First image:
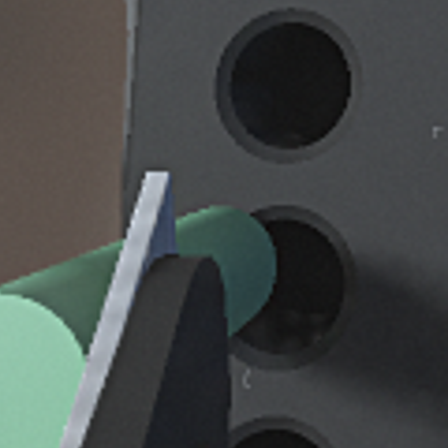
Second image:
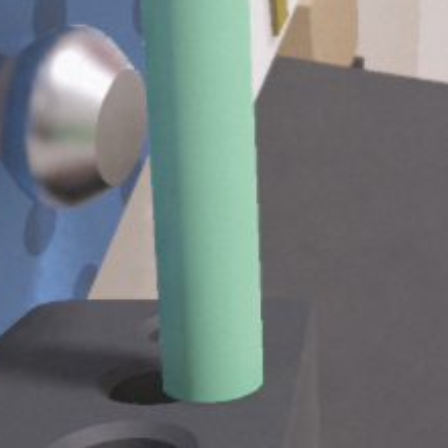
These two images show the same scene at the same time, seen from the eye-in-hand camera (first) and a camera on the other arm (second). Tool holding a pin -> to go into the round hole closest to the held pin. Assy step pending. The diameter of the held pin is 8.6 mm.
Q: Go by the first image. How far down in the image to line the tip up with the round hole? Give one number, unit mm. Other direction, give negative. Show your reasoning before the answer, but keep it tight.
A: Tip at (218, 268), round hole at (280, 287)
Gap along the axis ≈ 0.1 mm
Pushed straight in, it lands at (219, 267)
Its miss has a component of 19.4 px up in the image
Scale that way ≈ 14.54 px/mm
Offset = 19.4 / 14.54 = 1.3 mm
Answer: 1.3
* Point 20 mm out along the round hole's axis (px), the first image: (238, 322)
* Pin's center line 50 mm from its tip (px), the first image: (38, 375)
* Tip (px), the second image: (213, 382)
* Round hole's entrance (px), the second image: (163, 378)
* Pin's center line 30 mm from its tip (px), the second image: (197, 29)
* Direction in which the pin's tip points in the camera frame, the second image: [0.01, 0.98, 0.20]
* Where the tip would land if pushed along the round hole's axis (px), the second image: (213, 383)
